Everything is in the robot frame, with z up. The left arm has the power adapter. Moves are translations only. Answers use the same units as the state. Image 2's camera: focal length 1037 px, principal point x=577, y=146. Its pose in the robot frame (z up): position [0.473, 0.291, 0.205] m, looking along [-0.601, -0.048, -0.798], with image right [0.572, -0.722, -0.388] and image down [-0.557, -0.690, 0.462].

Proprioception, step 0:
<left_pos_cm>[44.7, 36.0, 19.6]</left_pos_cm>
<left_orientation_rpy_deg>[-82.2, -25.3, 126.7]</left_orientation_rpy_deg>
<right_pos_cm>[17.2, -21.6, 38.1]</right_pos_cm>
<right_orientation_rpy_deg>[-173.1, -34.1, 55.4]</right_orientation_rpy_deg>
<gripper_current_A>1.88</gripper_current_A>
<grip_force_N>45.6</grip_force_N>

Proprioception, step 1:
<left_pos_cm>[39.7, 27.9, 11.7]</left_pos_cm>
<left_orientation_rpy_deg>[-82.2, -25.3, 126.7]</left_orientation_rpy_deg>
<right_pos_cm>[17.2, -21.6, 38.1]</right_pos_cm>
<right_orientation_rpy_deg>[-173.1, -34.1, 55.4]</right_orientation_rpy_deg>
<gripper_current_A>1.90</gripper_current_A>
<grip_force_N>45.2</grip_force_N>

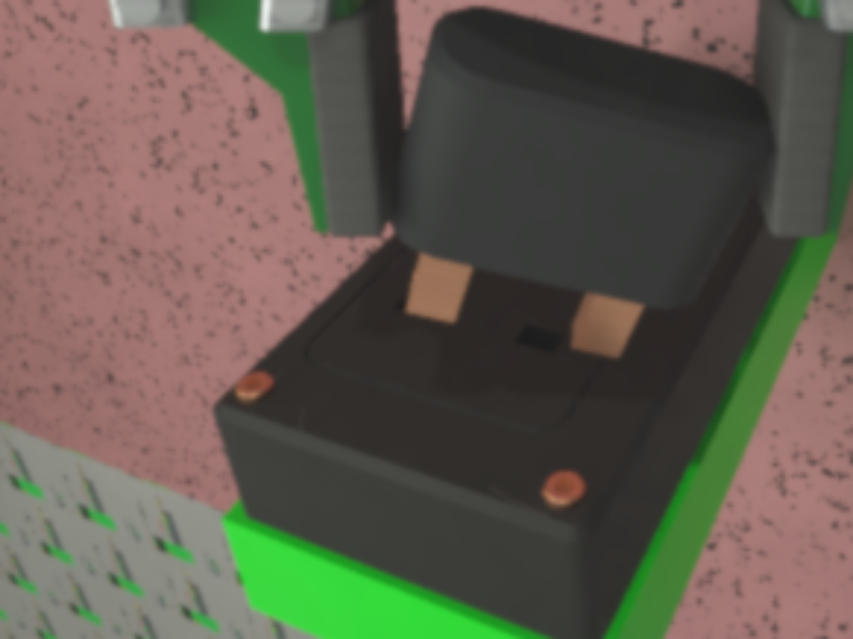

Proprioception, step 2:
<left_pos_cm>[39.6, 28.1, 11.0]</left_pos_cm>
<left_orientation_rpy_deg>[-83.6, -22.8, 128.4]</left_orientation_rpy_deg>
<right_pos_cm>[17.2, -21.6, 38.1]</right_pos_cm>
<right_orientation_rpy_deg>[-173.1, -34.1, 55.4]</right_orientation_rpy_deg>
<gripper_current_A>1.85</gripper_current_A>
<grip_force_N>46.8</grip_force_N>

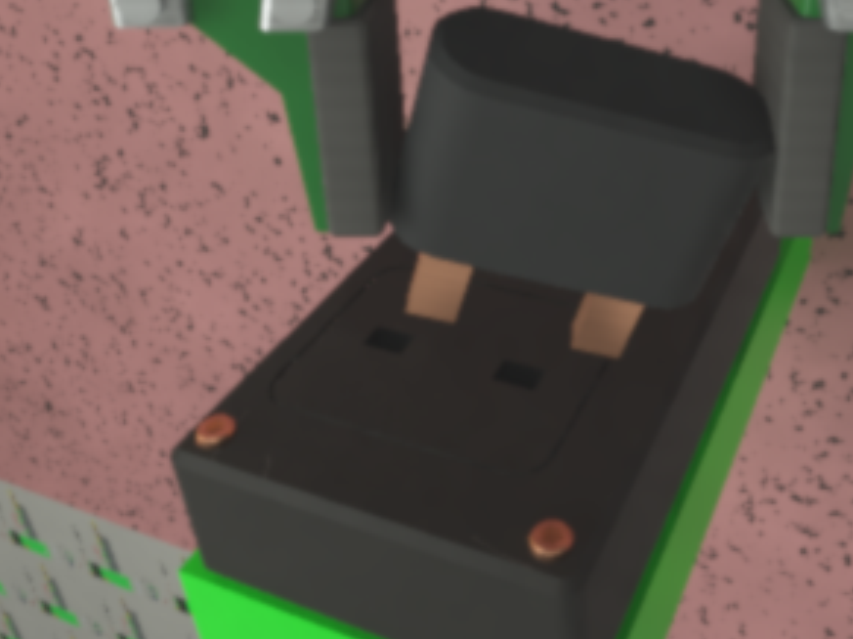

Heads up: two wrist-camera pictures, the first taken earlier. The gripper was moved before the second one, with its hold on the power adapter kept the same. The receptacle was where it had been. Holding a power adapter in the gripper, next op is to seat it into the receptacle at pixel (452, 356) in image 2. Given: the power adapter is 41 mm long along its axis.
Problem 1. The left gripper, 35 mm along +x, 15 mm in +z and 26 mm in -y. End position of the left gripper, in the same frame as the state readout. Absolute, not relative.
[43.1, 25.5, 12.5]

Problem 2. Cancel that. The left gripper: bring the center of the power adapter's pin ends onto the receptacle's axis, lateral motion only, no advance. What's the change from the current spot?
[-1.0, 1.1, -0.7]
